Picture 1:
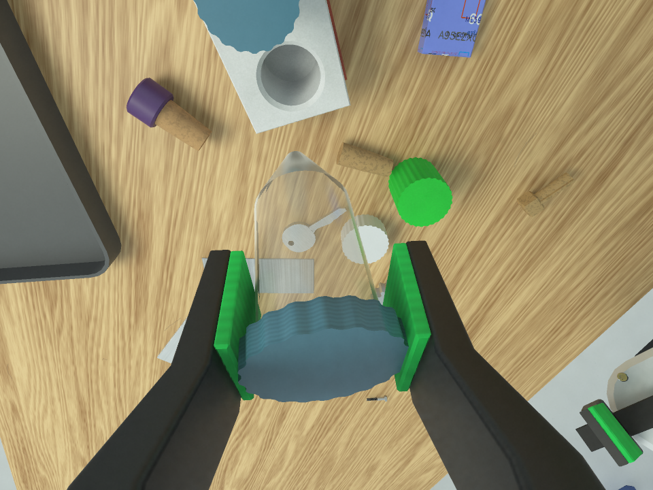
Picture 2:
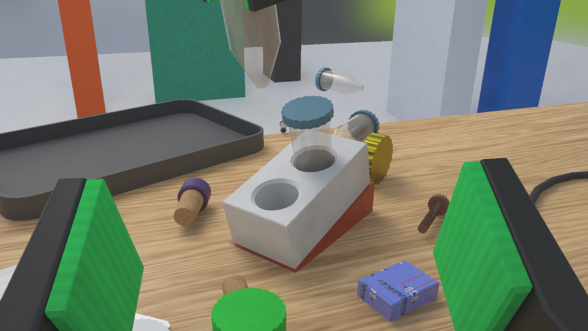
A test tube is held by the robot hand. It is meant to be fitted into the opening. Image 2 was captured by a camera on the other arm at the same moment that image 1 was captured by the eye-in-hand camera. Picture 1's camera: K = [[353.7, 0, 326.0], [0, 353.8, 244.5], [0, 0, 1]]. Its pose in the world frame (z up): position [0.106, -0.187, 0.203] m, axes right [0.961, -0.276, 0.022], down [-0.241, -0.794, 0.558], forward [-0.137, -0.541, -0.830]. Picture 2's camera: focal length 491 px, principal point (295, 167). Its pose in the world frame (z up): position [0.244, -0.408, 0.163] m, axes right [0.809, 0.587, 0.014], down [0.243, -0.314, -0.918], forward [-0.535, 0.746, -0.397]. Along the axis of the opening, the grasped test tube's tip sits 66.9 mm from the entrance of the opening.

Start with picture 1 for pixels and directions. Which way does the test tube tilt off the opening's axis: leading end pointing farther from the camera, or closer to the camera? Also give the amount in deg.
Closer, 1 degree
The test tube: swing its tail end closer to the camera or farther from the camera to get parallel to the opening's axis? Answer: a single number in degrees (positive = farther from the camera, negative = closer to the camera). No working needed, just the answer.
-1
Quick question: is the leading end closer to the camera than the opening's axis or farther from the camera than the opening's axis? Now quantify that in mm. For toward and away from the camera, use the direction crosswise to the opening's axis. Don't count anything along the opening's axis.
Closer, 4.0 mm
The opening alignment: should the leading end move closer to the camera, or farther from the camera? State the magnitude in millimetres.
Farther, 4.0 mm
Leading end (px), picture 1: (295, 160)
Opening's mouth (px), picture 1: (291, 78)
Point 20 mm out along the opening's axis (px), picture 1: (292, 100)
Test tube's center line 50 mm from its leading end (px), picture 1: (316, 303)
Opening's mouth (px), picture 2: (276, 193)
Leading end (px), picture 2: (262, 85)
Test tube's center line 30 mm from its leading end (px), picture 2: (252, 28)
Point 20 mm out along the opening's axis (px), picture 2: (270, 165)
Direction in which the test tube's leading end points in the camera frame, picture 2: [0.11, 0.79, 0.61]
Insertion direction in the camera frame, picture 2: [0.13, 0.81, 0.57]
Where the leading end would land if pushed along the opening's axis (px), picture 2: (281, 190)
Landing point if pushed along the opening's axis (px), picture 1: (290, 68)
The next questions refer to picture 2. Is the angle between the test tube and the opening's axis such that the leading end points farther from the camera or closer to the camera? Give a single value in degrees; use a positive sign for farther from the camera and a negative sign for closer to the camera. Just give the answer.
3
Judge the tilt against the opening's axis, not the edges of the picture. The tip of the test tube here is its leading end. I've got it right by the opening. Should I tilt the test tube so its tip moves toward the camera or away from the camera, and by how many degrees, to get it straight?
Tip toward the camera, 3°
